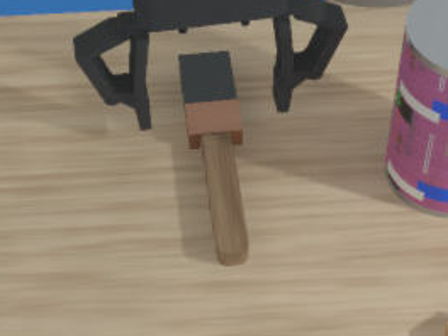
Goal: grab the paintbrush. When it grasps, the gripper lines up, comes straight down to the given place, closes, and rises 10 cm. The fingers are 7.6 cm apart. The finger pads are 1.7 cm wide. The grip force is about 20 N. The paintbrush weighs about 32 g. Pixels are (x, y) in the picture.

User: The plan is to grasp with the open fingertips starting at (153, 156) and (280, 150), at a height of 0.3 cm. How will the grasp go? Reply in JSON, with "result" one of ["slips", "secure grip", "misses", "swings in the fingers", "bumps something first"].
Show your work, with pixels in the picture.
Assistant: Way in: clear.
The fingers overlap it by 1.0 cm from their tips.
Width at the pads: 2.5 cm
Once gripped, the pads press on it head-on.
Weight: about 32 g
Center of mass: (216, 140), 0.6 cm horizontally from the middle of where it's gripped
The pads can hold that.
Answer: {"result": "secure grip"}
